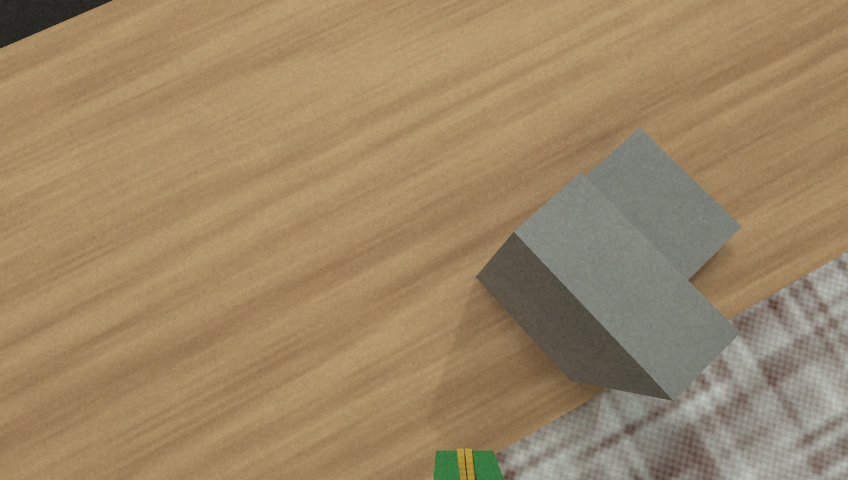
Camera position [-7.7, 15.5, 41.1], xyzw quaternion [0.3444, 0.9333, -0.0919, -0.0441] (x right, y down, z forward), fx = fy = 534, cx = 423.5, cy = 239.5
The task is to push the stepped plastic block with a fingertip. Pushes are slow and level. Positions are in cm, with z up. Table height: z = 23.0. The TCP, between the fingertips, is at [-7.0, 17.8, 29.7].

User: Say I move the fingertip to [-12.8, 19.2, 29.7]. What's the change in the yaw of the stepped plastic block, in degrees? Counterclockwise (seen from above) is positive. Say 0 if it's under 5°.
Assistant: 32

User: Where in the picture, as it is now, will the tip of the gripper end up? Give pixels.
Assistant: [710, 327]

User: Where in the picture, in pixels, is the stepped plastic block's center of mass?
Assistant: [594, 272]

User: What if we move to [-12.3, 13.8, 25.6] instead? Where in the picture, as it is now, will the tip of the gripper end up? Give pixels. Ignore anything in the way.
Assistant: [495, 206]

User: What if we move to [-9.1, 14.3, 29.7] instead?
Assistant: [429, 267]
